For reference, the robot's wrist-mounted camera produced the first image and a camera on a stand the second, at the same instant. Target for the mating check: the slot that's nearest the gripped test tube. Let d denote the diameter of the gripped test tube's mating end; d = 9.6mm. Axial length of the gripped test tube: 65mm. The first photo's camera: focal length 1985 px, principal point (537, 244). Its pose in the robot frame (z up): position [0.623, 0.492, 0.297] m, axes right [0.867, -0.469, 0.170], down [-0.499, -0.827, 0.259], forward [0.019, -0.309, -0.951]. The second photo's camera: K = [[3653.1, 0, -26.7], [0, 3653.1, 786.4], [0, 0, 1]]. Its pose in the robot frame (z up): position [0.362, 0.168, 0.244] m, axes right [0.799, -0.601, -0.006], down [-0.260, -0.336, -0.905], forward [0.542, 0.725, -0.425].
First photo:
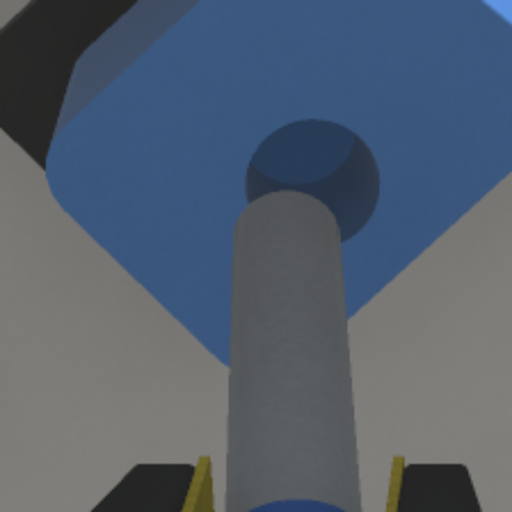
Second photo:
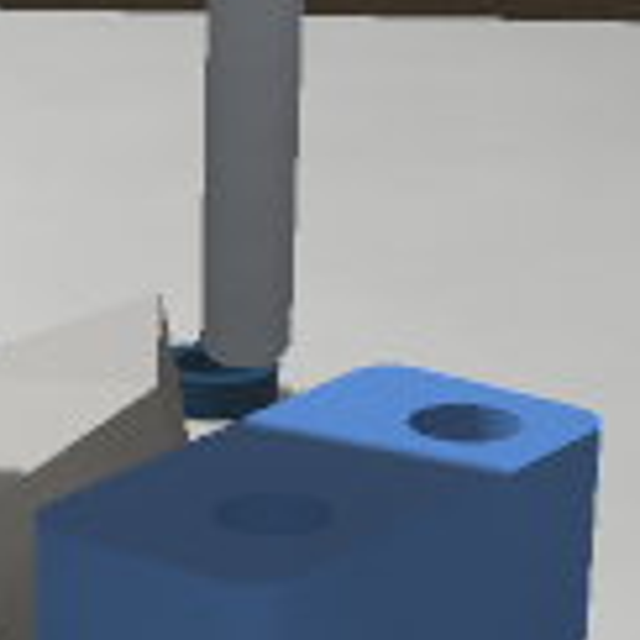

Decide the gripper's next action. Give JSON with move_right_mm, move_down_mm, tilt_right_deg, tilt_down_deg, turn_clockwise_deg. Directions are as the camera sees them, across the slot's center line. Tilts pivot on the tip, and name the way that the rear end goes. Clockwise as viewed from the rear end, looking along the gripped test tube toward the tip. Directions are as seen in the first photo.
{"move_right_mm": 3.6, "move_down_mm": 0.1, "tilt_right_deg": 3, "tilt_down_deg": -11, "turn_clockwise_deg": 0}

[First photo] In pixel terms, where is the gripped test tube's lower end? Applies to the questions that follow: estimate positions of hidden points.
(286, 234)

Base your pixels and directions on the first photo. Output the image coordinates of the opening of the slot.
(313, 185)

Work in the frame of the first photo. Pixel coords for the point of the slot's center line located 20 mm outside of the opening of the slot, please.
(326, 235)

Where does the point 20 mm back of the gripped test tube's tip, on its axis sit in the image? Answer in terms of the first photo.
(289, 341)

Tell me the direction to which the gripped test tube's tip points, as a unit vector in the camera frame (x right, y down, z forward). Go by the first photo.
[-0.12, -0.45, 0.89]

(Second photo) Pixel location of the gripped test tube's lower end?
(245, 347)

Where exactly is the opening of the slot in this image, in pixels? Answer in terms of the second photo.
(273, 513)

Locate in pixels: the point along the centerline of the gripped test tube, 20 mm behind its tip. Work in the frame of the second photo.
(250, 177)

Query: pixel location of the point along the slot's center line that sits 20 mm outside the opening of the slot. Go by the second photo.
(278, 337)

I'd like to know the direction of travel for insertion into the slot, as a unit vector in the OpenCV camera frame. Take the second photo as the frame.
[0.01, 0.91, 0.43]

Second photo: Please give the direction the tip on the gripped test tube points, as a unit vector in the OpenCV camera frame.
[0.02, 0.80, 0.60]

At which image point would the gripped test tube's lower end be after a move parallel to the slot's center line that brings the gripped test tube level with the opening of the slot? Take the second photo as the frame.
(241, 515)

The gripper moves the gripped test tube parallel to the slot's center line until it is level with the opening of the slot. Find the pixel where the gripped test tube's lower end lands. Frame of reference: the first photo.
(277, 185)
